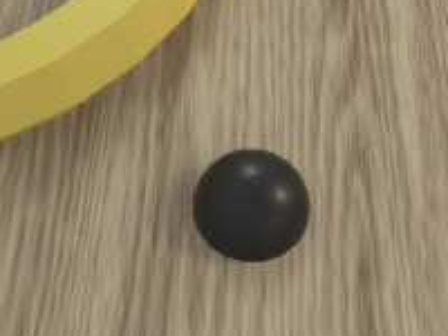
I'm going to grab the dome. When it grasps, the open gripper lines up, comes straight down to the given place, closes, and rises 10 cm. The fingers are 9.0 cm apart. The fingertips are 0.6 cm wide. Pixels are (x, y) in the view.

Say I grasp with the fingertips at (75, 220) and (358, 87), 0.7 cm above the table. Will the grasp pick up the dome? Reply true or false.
false
